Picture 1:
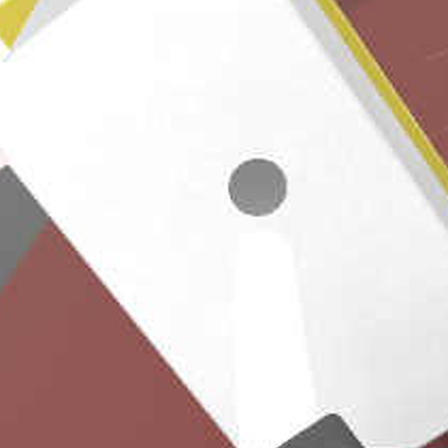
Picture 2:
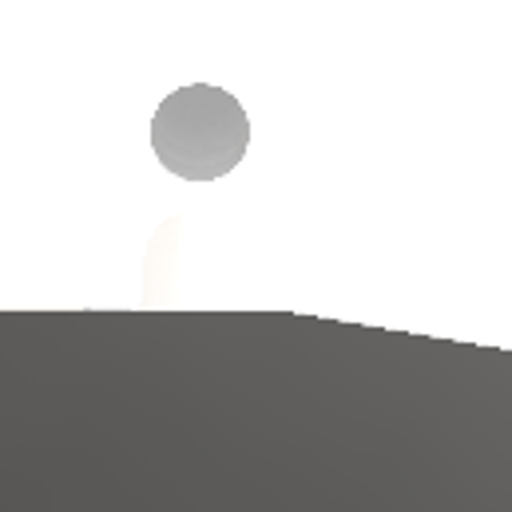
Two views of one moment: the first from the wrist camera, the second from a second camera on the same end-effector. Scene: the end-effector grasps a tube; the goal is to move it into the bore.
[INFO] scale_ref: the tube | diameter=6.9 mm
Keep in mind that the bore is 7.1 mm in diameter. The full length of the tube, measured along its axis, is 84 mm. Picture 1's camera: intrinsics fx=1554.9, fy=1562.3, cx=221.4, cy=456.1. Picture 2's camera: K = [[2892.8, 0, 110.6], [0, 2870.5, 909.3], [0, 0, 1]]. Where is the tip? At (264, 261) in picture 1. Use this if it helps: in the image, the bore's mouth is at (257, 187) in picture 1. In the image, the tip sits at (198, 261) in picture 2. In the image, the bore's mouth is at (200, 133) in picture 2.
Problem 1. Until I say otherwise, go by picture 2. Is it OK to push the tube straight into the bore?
Yes. It's lined up and straight, so push it straight in.
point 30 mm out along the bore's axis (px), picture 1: (265, 270)
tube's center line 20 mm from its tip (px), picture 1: (271, 333)
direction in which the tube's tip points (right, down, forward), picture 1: [-0.01, -0.44, 0.90]
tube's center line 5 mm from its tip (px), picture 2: (197, 288)
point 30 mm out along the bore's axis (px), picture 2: (197, 275)
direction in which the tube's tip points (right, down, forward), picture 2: [0.04, -0.52, 0.85]
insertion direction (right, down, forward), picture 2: [0.03, -0.53, 0.85]
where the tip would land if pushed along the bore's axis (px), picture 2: (200, 133)
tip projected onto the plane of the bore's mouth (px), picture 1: (257, 187)
